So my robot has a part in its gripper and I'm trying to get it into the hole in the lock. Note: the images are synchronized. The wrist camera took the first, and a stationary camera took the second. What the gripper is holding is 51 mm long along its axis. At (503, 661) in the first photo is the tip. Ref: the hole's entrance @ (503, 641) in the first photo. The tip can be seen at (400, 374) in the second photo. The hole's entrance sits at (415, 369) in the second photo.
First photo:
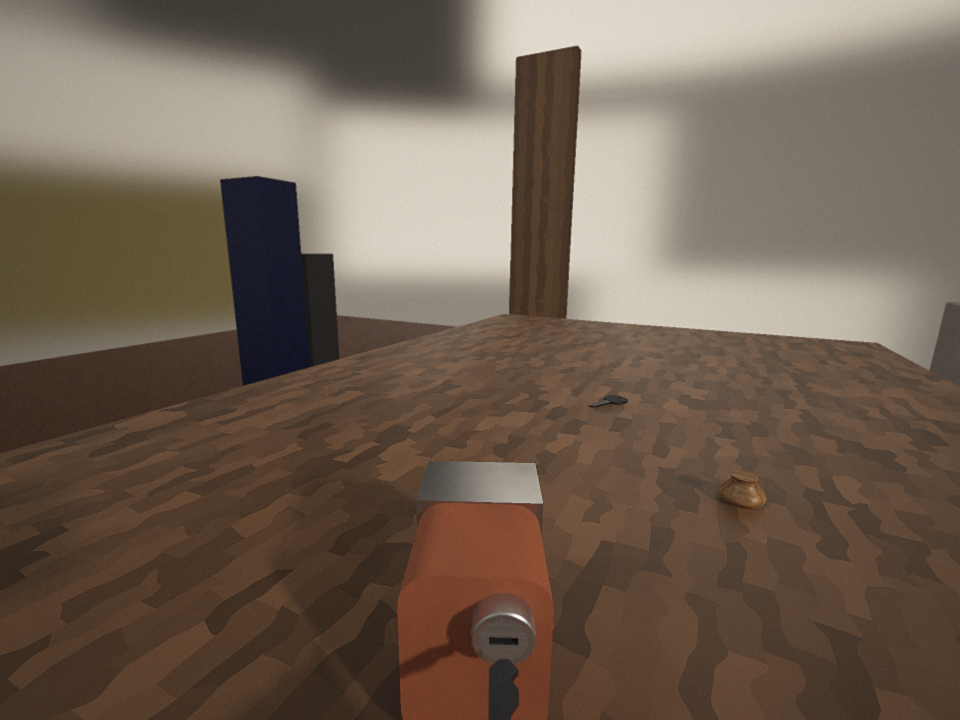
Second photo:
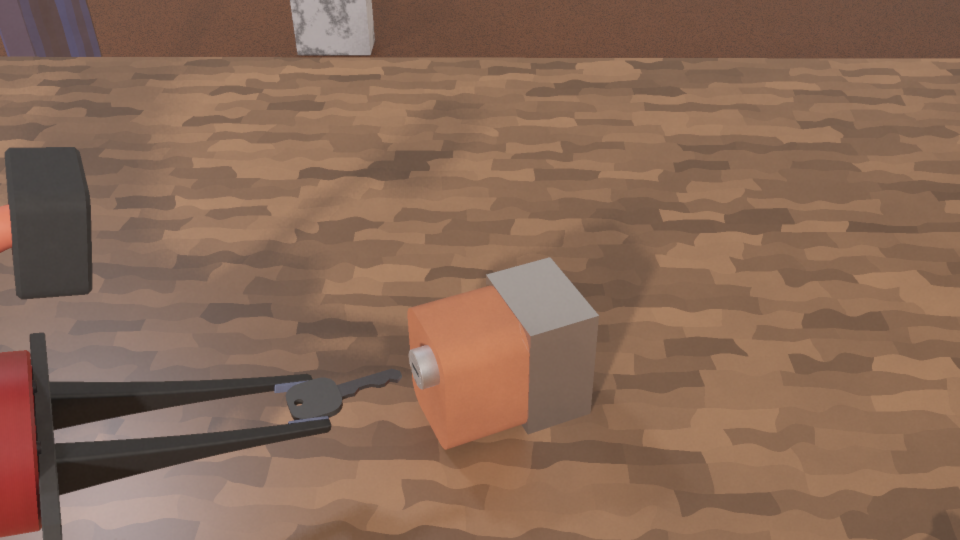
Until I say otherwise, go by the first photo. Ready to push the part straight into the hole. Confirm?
Yes. It's lined up and straight, so push it straight in.
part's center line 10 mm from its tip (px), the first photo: (504, 696)
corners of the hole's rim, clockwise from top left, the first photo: (488, 636), (518, 637), (518, 645), (488, 644)
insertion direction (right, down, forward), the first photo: [0.03, -0.23, 0.97]
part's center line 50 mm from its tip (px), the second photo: (290, 407)
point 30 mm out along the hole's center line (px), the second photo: (350, 389)
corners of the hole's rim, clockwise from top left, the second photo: (412, 361), (418, 373), (419, 378), (412, 366)
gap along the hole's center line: 6.8 mm
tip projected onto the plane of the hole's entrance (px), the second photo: (415, 369)
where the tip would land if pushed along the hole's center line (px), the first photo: (503, 641)
